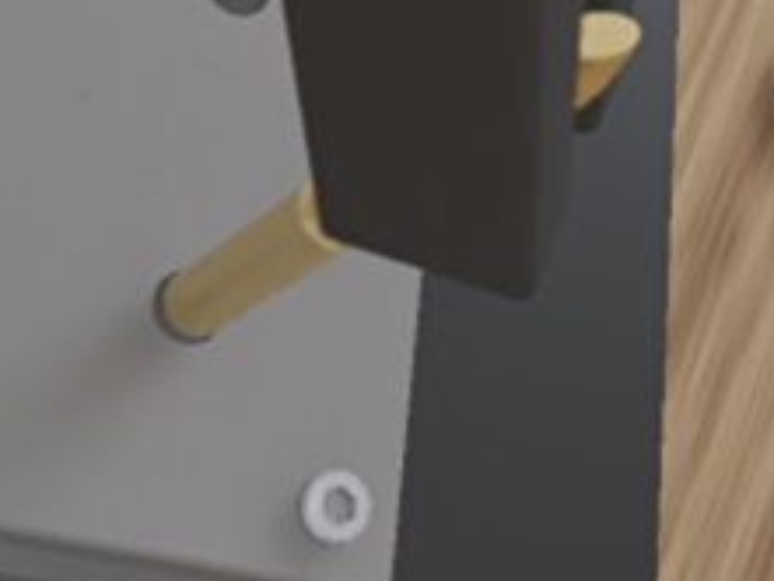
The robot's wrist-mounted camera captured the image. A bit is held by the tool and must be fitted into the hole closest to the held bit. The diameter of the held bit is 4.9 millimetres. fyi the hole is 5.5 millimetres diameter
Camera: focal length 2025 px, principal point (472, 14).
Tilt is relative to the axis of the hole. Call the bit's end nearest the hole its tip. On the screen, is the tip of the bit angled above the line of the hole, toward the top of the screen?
Yes
